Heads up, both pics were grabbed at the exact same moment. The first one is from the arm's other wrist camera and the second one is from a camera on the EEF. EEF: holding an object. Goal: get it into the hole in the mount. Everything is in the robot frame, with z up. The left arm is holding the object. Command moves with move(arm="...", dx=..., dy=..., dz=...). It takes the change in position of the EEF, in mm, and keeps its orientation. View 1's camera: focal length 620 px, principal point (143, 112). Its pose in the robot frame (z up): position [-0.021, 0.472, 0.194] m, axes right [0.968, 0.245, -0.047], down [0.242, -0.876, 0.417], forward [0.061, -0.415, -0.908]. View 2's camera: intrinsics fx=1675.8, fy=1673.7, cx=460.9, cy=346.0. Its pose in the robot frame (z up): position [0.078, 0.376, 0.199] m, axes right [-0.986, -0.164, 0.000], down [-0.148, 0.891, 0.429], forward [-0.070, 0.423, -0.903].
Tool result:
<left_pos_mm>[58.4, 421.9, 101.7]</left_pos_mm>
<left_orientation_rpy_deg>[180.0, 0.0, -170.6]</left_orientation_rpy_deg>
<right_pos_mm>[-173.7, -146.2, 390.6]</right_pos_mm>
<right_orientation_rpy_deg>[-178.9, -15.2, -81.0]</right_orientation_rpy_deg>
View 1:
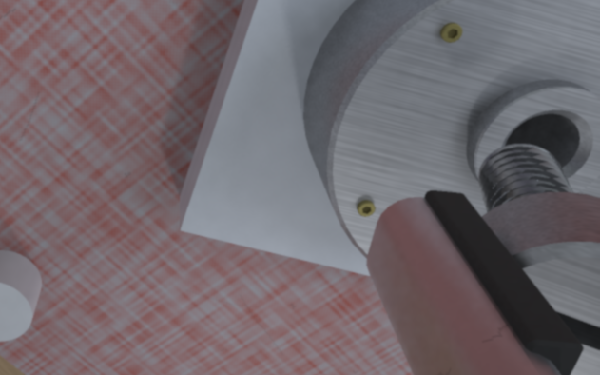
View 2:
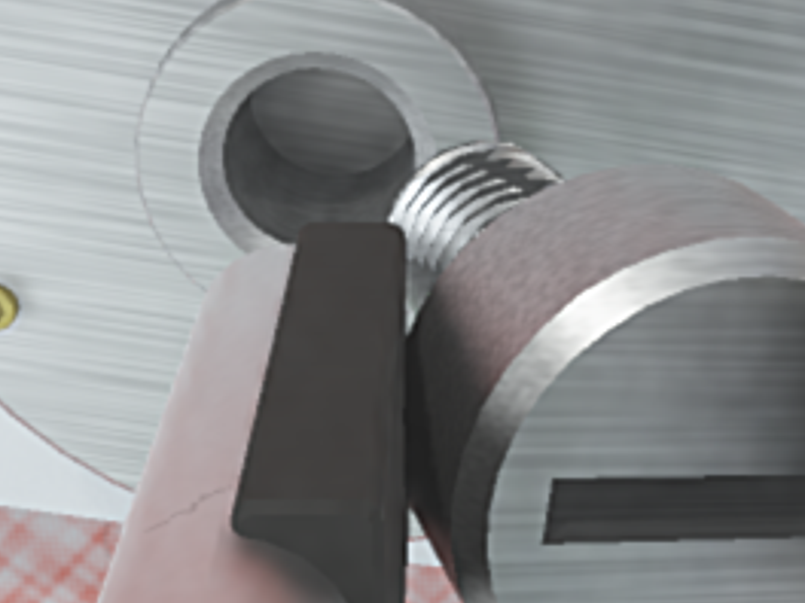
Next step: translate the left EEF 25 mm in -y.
move(arm="left", dx=0.0, dy=-25.0, dz=0.0)
